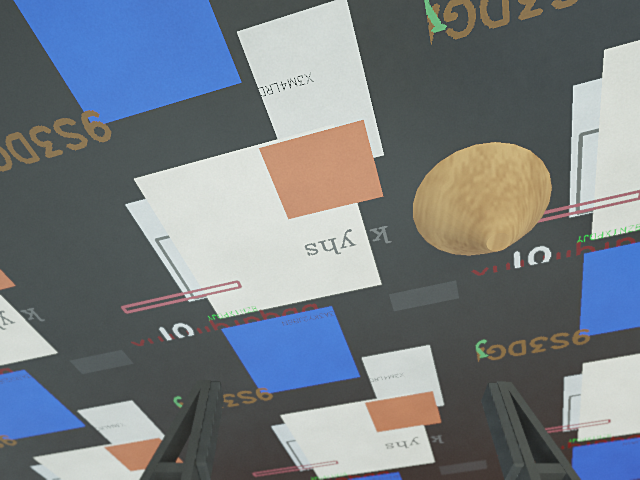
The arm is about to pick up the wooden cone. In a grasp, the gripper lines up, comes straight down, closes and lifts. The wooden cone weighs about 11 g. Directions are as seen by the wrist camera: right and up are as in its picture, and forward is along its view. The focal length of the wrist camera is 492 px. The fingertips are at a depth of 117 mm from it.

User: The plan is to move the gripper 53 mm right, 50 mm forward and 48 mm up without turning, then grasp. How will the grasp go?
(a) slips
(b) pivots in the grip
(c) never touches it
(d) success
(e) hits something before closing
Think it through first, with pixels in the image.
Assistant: Open fingertips: [407, 203] and [590, 205]
Their height above the table: 16 mm
Way in: clear.
The fingers overlap it by 4 mm from their tips.
They meet a corner or a slope.
That's too steep for friction to hold.
Answer: a

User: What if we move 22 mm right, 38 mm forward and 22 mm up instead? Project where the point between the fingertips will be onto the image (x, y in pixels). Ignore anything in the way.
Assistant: [415, 282]

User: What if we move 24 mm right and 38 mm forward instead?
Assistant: [421, 353]

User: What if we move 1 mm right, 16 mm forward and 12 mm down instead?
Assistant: [354, 417]

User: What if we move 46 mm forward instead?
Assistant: [344, 347]
